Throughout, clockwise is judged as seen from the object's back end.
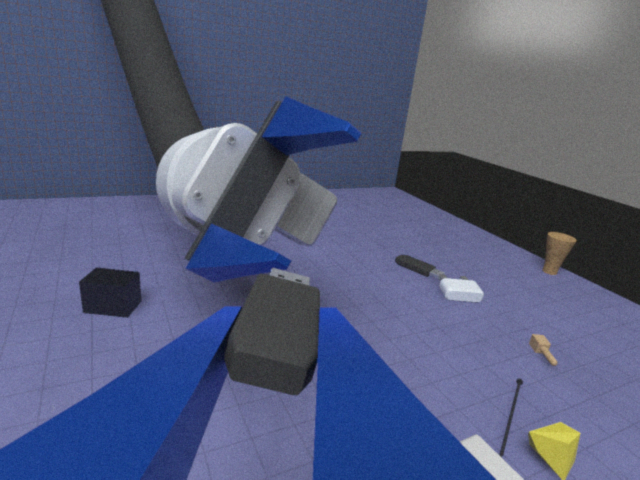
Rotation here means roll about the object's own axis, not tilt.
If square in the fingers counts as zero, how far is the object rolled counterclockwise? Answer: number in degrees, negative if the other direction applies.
-15
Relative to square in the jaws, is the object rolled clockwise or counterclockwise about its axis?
Clockwise
